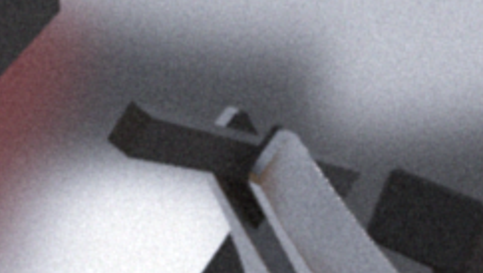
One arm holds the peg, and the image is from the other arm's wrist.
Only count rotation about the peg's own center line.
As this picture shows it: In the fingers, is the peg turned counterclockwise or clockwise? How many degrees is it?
12° clockwise
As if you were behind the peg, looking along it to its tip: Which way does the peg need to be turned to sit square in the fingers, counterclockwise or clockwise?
clockwise
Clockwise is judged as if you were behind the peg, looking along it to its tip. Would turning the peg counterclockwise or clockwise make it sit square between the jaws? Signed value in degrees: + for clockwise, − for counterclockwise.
12
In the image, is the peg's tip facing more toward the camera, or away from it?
toward
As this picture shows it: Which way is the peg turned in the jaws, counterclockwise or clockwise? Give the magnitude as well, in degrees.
12° clockwise
